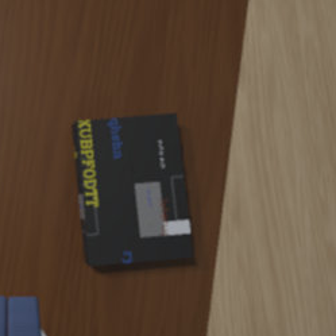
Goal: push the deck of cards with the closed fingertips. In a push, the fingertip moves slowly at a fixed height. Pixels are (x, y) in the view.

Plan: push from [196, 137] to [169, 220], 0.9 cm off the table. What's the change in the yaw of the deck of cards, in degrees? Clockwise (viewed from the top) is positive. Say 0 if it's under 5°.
16
